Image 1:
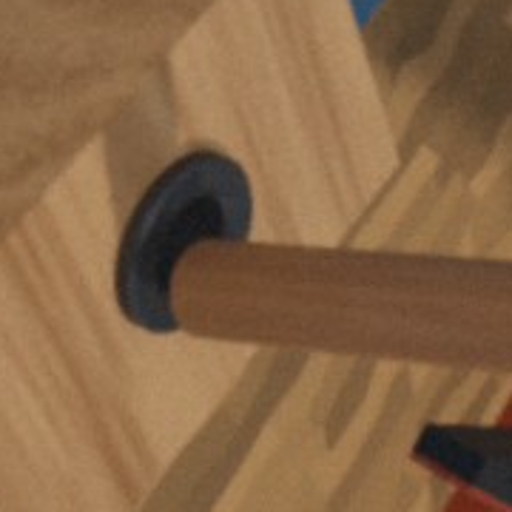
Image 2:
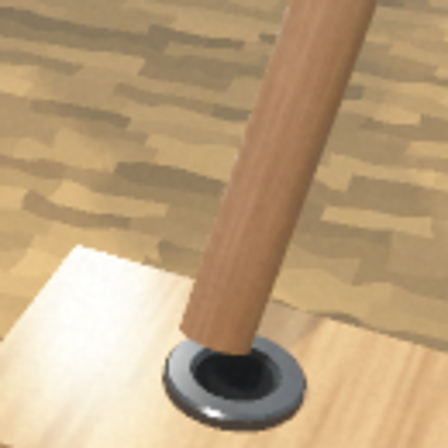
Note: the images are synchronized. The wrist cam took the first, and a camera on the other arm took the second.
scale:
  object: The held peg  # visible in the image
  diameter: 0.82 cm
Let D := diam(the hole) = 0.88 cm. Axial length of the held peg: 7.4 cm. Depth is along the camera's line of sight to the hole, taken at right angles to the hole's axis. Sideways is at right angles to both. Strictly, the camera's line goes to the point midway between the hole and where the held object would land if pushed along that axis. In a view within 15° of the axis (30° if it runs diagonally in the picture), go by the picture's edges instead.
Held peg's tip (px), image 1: (207,288)
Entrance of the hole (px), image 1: (196,246)
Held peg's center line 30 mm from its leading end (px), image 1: (487,314)
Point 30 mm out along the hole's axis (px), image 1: (495,380)
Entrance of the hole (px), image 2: (235,371)
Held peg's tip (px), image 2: (214,338)
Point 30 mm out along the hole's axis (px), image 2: (285,118)
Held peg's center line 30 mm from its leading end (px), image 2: (313,57)
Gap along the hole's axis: 3.5 mm
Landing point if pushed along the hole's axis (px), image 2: (210,364)
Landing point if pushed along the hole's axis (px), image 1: (174,273)

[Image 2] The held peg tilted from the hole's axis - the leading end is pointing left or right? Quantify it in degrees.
Left, 9°

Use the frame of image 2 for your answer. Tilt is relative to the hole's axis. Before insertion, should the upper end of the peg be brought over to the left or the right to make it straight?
left

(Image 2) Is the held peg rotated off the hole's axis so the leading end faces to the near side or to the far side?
Near side

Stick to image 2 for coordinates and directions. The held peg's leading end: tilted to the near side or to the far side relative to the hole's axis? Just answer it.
Near side

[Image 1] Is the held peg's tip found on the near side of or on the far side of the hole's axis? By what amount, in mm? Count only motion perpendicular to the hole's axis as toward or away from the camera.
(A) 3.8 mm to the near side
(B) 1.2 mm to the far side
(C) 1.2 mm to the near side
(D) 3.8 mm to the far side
C

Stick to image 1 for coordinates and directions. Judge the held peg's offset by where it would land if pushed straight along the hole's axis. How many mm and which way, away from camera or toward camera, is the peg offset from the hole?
1.2 mm toward the camera.
